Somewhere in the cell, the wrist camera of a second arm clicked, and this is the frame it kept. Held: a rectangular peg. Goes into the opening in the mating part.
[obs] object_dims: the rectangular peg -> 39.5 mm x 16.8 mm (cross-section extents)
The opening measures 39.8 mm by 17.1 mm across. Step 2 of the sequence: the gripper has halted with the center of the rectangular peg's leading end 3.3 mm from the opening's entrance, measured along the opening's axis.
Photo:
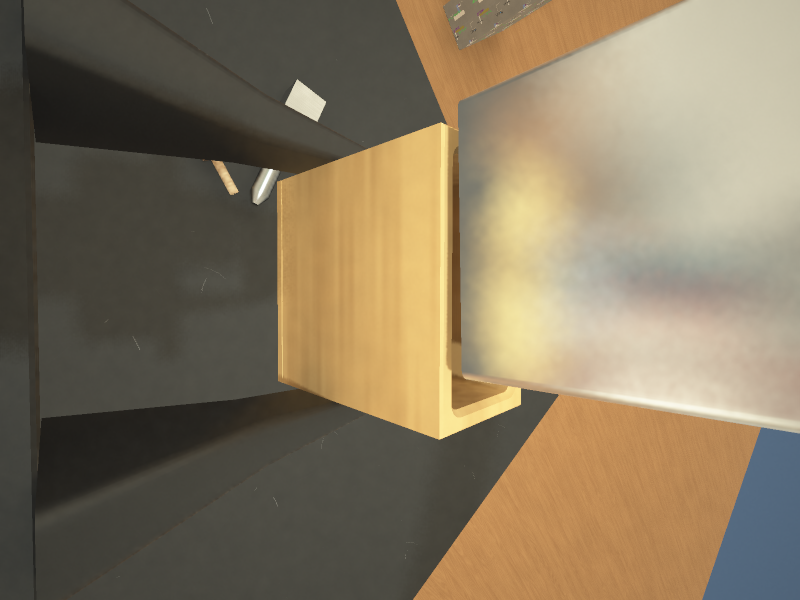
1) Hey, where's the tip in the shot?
(493, 243)
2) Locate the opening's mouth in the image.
(487, 282)
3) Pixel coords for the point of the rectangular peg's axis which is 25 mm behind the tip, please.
(688, 219)
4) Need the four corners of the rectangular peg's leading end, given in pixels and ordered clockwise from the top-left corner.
(457, 96), (519, 131), (523, 365), (461, 380)
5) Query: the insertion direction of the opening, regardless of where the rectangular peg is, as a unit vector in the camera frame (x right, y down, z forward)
[-0.71, -0.02, 0.70]
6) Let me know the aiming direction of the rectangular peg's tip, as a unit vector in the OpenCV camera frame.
[-0.71, 0.02, 0.70]
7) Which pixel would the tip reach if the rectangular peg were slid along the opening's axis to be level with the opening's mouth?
(475, 244)
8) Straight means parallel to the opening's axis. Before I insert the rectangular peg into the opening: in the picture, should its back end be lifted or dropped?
Dropped
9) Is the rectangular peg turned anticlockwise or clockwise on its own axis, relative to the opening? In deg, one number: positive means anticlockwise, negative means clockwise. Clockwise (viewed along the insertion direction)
-1
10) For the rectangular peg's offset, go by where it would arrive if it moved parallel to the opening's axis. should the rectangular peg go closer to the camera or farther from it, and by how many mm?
farther from the camera, 3 mm
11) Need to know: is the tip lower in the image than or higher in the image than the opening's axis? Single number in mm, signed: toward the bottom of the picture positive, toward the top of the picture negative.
-6
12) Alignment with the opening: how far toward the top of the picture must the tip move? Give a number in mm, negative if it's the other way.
-6
